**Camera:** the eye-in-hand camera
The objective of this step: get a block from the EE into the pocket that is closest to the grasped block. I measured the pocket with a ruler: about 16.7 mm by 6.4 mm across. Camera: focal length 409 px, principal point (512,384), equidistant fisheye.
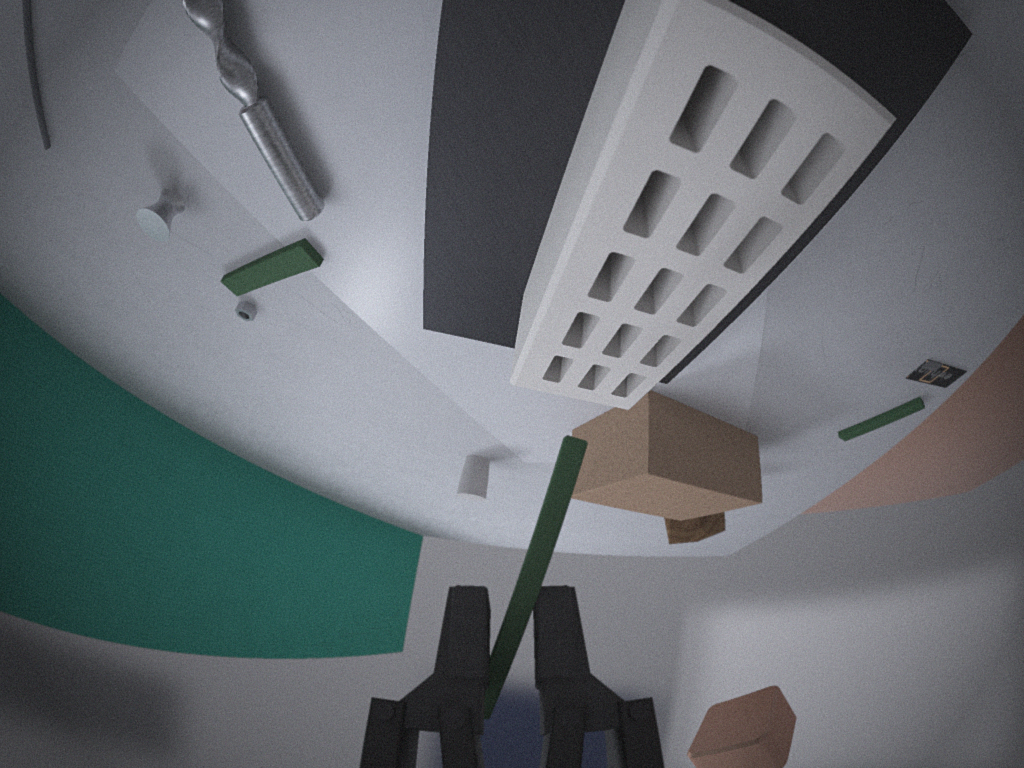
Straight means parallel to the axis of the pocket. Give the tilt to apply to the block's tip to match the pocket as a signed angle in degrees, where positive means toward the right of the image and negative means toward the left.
-12°

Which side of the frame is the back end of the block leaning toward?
Left

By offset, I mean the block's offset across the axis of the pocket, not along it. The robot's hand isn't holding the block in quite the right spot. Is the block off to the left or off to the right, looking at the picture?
It's off to the right.

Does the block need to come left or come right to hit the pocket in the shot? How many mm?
Left, 1 mm

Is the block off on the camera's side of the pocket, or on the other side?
the other side

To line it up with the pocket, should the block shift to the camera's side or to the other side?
the camera's side

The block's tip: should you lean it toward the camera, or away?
away
